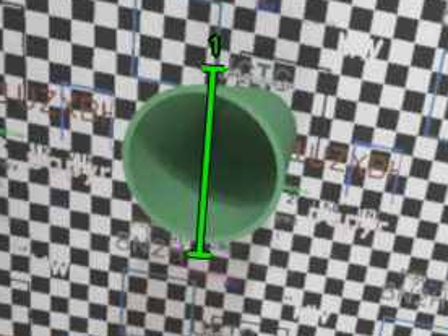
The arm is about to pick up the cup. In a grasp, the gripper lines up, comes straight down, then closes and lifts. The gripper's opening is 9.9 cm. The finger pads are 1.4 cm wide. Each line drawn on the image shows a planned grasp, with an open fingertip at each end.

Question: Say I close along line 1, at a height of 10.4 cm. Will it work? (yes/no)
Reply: yes
